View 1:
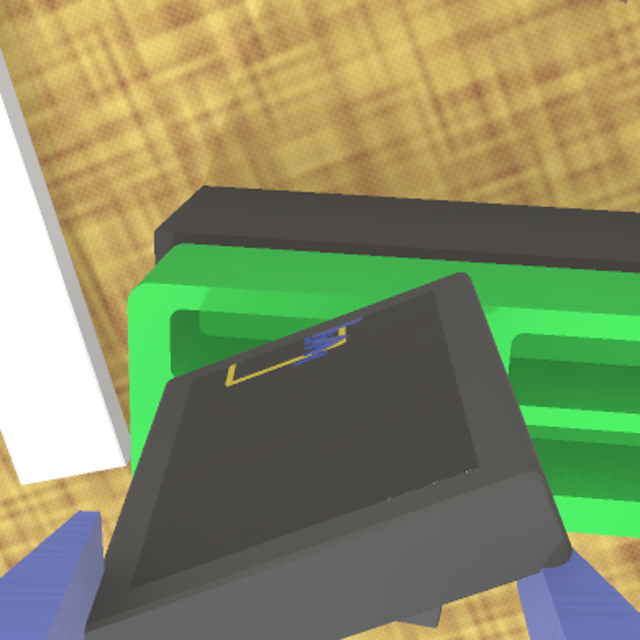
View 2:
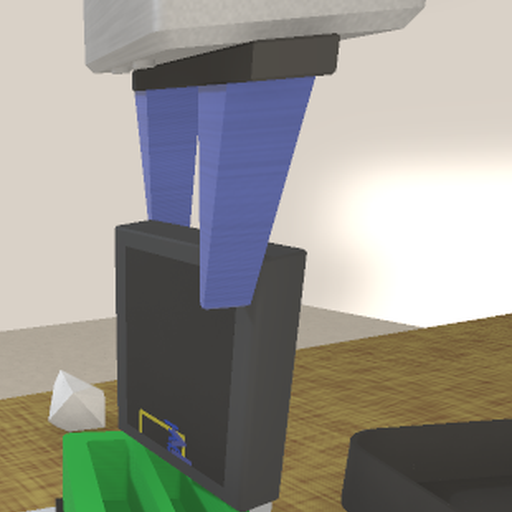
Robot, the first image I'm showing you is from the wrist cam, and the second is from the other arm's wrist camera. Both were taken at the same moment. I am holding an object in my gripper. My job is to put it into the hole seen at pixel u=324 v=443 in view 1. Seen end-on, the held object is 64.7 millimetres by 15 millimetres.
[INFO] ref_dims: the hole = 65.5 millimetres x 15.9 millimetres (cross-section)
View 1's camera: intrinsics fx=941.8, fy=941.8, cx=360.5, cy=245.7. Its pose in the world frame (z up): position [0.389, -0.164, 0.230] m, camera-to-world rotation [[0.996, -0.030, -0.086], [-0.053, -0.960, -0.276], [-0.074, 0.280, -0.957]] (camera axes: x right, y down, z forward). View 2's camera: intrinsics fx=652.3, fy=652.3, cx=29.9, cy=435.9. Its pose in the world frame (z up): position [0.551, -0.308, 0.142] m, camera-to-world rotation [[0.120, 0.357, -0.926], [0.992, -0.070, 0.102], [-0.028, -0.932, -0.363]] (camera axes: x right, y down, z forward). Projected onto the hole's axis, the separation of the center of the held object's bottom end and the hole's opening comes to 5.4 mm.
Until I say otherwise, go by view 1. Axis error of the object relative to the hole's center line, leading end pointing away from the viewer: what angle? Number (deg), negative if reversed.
-1.8

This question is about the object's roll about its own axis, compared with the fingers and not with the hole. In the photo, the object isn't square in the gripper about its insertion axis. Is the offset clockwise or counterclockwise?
Counterclockwise

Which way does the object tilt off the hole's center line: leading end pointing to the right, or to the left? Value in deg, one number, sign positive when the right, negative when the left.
-6.4

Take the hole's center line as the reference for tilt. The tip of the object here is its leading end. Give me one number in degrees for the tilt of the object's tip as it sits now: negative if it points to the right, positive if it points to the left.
+6.4°

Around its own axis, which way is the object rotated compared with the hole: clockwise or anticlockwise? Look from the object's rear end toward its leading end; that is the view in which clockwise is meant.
Anticlockwise

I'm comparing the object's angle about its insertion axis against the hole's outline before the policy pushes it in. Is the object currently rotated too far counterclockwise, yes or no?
Yes.

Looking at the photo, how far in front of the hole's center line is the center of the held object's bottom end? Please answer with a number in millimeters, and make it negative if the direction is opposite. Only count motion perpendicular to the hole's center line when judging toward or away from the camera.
21.7

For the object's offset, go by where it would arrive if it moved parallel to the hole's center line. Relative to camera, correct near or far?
Far

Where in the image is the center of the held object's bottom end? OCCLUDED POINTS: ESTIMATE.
(326, 357)

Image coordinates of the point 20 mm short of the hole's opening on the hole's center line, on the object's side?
(312, 494)

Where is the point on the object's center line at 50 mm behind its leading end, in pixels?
(323, 506)

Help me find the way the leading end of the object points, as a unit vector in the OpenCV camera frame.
[-0.03, -0.33, 0.94]

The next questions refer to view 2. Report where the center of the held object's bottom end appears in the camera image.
(189, 459)

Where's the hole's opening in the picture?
(120, 476)

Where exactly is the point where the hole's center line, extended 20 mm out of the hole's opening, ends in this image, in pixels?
(121, 419)

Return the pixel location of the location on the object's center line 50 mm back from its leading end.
(195, 308)

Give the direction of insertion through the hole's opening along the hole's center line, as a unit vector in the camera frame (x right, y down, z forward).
[0.03, 0.93, 0.36]

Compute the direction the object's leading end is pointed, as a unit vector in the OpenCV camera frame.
[0.08, 0.89, 0.46]

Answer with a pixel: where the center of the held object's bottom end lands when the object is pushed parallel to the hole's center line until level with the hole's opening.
(188, 475)

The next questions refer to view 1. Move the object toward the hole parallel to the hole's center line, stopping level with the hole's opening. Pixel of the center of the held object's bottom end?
(329, 346)

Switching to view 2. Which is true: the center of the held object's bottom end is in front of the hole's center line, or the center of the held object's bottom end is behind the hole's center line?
Behind

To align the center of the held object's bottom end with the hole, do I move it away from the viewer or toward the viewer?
Toward
